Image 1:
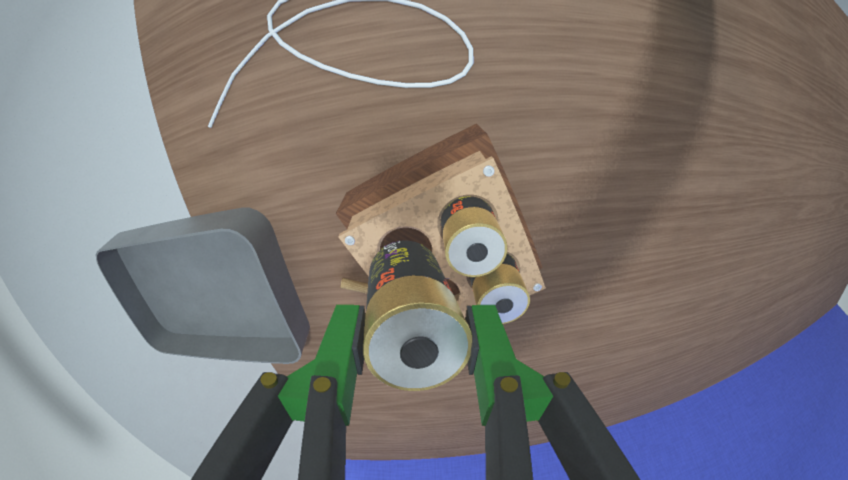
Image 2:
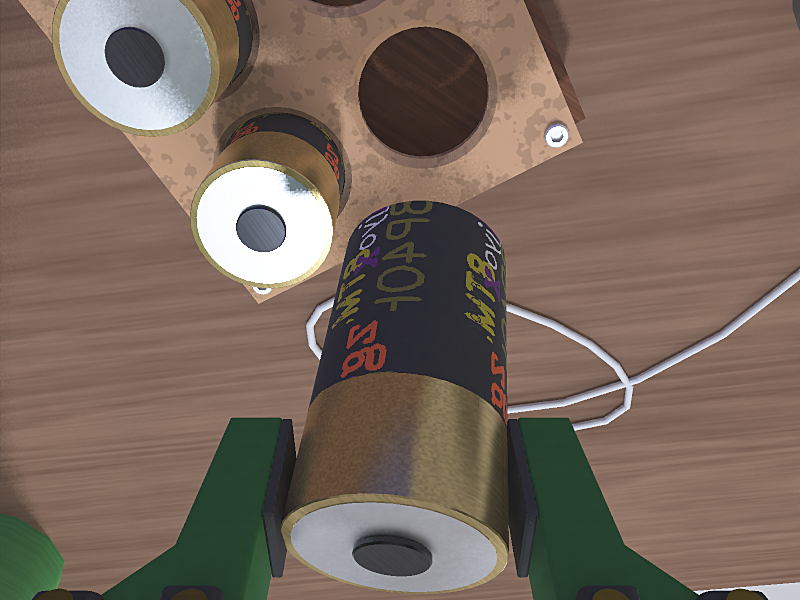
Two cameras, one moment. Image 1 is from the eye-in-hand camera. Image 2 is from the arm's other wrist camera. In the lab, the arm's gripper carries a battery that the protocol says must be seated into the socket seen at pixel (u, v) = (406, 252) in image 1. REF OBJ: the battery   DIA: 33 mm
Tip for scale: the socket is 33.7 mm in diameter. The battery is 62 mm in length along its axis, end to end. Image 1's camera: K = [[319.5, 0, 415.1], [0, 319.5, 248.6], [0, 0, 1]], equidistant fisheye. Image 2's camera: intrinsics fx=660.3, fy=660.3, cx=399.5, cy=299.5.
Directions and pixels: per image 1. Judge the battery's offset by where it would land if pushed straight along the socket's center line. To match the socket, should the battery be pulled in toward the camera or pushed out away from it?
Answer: Pushed out
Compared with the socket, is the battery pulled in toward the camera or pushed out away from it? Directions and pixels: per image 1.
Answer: Pulled in
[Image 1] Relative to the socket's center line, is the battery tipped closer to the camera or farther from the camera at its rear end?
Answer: Closer
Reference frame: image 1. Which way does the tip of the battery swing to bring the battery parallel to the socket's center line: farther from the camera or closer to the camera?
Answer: Closer
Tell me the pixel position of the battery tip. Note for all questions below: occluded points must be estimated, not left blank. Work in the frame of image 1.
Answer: [404, 274]
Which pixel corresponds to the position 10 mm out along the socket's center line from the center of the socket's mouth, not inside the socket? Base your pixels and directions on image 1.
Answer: [405, 261]
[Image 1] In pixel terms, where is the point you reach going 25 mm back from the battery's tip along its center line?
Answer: [408, 298]
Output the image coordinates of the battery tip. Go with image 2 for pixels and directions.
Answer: [425, 263]
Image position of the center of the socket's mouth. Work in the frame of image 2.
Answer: [423, 98]
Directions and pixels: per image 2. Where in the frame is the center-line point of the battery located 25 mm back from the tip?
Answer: [414, 357]
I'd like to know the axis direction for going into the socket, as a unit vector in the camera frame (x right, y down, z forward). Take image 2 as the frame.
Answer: [0.00, -0.53, 0.85]
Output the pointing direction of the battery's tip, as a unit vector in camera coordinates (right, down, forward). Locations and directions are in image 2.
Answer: [0.10, -0.72, 0.69]
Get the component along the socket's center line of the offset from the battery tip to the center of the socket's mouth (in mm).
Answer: 50.2
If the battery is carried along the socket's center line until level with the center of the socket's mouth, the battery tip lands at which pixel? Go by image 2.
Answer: [419, 173]
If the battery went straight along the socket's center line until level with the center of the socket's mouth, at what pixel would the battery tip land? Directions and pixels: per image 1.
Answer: [406, 224]
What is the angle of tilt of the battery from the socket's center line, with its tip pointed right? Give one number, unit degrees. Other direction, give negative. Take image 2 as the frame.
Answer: 7
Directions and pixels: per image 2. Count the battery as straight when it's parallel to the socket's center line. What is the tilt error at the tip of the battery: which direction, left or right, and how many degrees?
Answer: Right, 7°
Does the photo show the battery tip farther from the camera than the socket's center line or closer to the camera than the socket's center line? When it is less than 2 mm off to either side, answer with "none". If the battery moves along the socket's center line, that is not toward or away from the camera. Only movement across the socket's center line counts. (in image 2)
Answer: Farther
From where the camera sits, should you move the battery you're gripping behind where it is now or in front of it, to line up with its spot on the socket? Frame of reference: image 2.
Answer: In front
